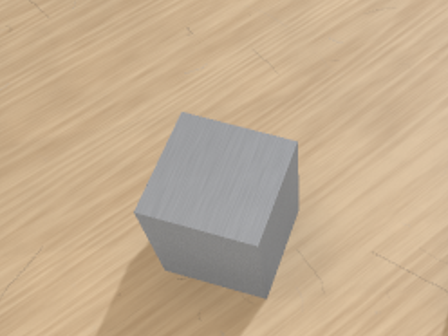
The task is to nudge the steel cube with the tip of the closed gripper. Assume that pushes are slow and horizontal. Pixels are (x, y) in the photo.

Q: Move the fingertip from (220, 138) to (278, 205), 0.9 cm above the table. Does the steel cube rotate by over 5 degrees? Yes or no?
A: Yes
